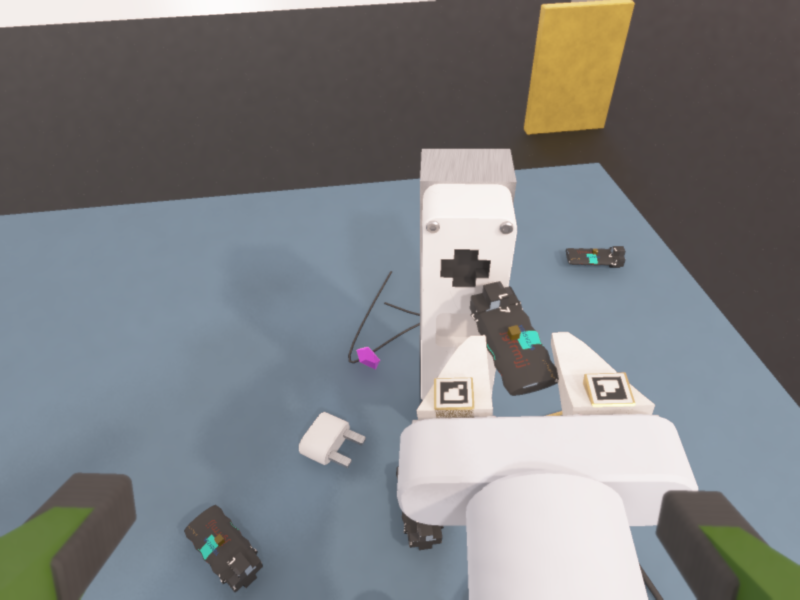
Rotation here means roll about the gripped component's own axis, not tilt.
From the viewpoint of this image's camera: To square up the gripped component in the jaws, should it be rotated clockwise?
no
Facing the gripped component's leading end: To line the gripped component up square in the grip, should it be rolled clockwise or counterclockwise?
clockwise
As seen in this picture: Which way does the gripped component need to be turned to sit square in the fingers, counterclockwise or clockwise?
counterclockwise
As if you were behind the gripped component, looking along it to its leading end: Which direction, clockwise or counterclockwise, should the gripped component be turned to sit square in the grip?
counterclockwise
